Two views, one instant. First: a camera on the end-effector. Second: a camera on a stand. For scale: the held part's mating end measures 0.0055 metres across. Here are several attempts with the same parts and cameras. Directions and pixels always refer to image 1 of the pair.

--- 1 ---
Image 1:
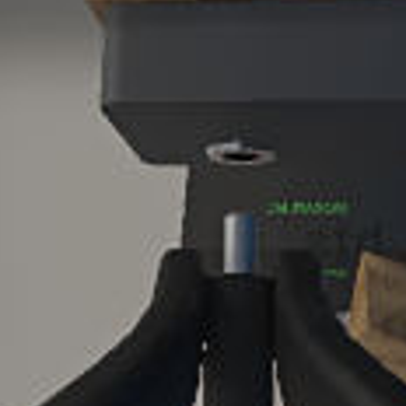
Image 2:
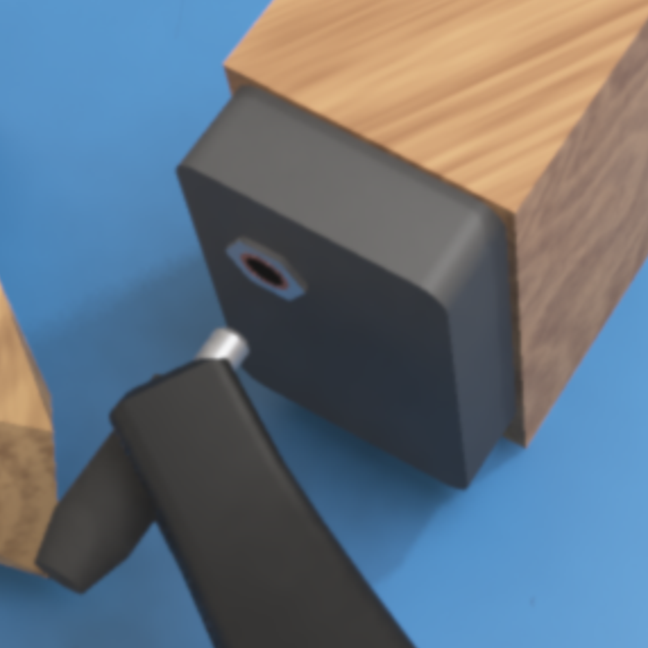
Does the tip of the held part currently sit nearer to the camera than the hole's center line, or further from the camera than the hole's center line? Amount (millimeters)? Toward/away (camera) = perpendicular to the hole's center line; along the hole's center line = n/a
nearer, 2.1 mm
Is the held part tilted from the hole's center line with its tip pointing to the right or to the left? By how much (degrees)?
0 degrees
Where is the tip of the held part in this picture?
[240, 213]

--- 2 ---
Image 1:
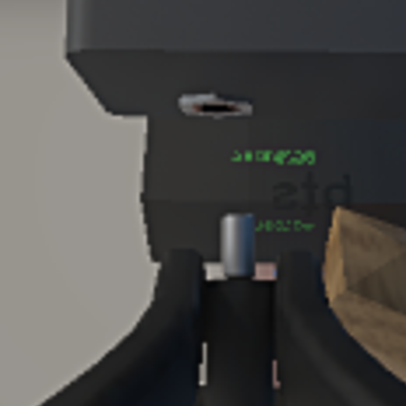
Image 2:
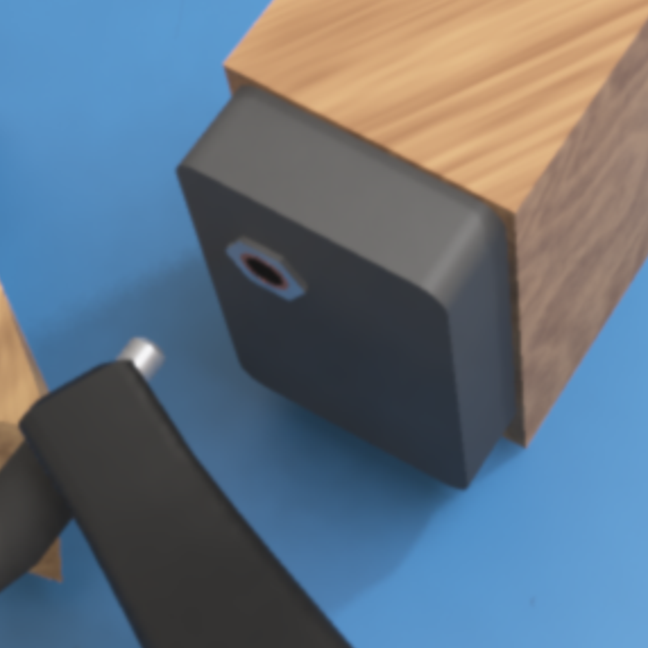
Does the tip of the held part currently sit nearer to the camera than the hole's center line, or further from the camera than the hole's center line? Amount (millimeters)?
further, 8.4 mm
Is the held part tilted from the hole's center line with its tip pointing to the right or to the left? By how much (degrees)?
left, 1 degree
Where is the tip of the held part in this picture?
[239, 213]

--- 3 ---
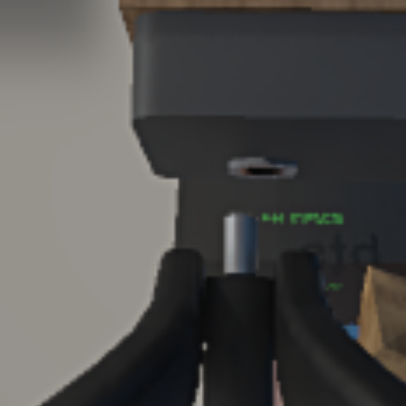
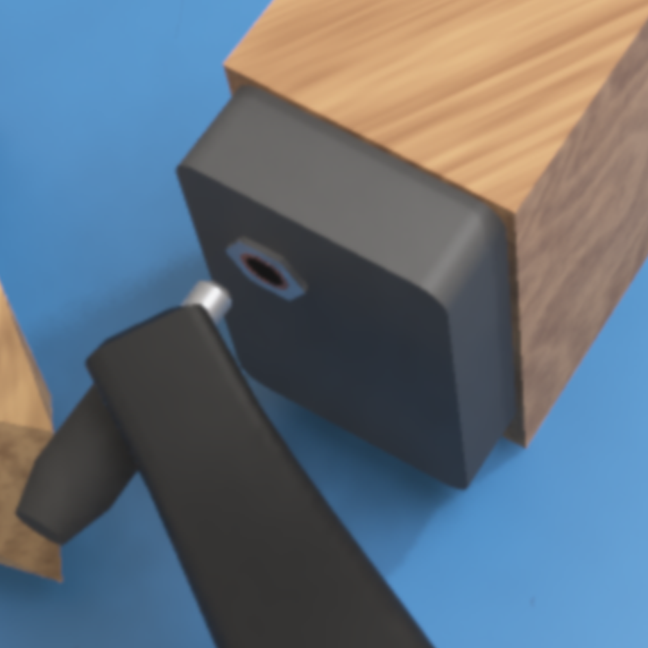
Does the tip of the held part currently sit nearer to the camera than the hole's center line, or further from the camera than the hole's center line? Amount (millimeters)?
further, 2.4 mm
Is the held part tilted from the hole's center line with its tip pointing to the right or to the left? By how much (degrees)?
0 degrees
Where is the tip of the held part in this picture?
[240, 213]

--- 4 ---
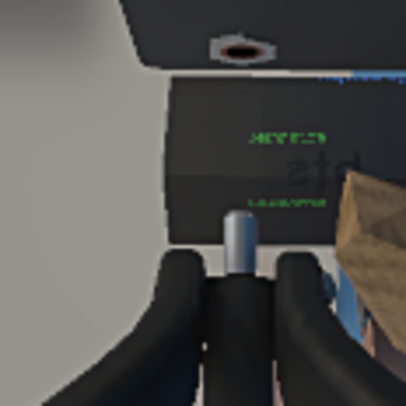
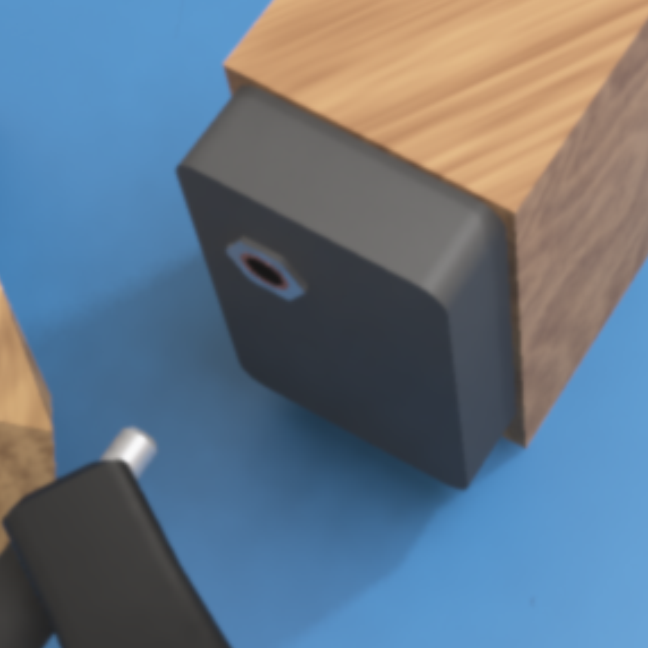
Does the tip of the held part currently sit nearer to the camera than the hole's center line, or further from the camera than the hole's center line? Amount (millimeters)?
0.0 mm
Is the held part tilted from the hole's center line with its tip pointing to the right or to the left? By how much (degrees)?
0 degrees
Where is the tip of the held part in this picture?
[240, 213]

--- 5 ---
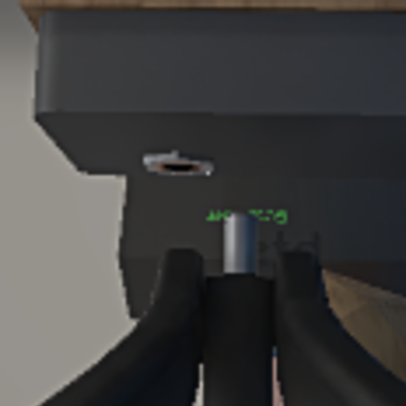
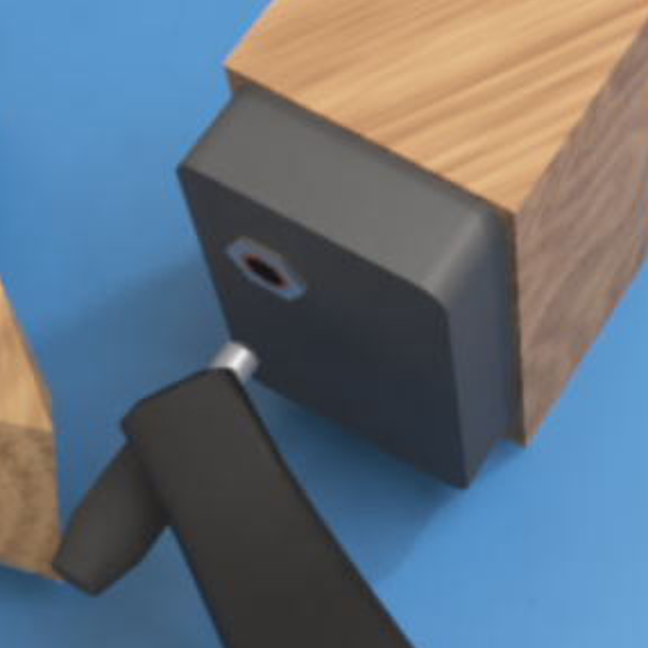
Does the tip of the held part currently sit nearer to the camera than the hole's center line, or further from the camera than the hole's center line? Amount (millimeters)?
nearer, 0.7 mm
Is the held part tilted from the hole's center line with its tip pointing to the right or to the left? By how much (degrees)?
0 degrees
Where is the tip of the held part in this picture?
[241, 213]

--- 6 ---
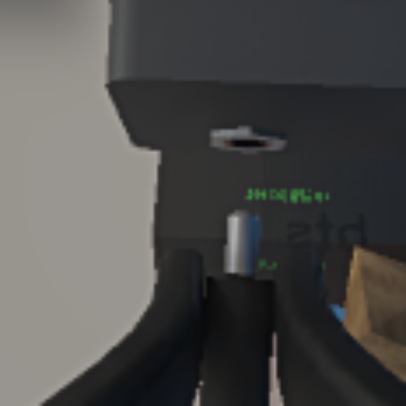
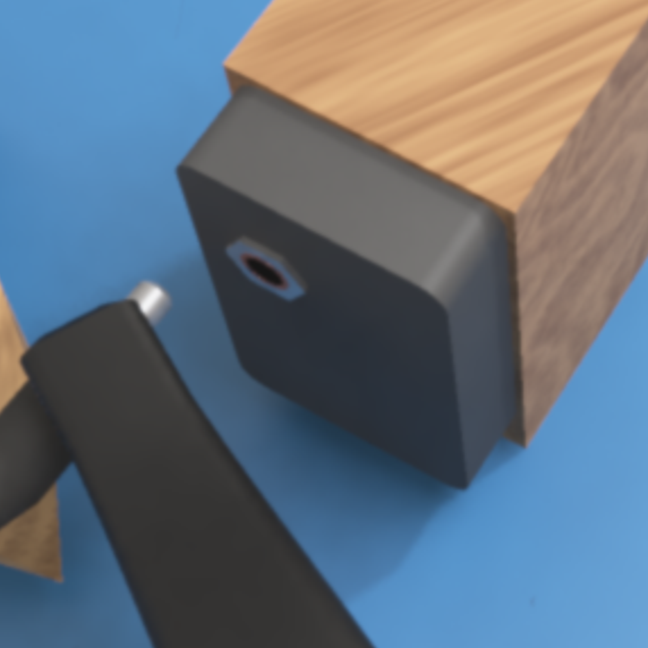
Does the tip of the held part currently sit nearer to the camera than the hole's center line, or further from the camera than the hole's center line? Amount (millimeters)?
further, 10.9 mm
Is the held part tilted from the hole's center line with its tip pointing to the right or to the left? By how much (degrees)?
right, 1 degree
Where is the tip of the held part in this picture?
[244, 213]
